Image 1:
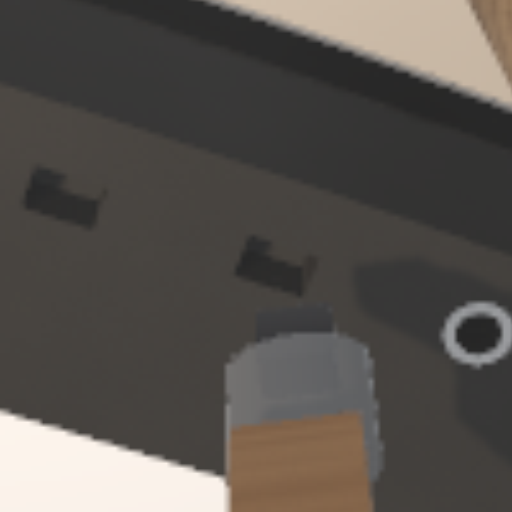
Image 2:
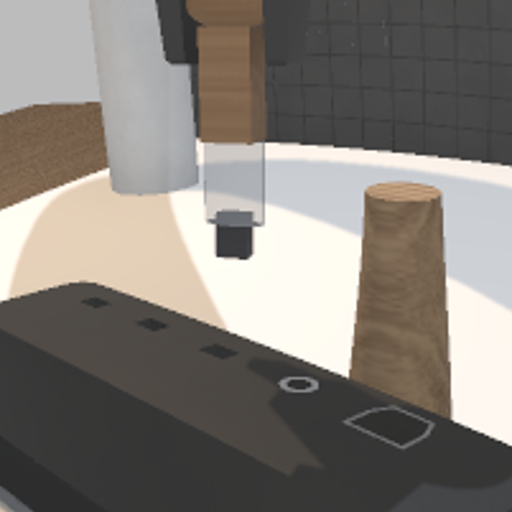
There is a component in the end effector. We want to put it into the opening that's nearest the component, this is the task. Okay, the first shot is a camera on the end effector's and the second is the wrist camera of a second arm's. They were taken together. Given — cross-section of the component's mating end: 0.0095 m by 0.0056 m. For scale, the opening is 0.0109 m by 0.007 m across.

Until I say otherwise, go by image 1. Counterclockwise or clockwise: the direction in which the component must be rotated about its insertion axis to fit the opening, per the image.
clockwise

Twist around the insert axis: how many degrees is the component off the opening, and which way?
28.6°, counterclockwise

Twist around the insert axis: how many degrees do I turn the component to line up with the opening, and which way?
28.6°, clockwise

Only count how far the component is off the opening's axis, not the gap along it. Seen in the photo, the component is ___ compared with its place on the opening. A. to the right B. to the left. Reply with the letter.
A

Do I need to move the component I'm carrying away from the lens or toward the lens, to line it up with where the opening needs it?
I need to move it away from the lens.

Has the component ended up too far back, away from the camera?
No

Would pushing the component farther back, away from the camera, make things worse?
No
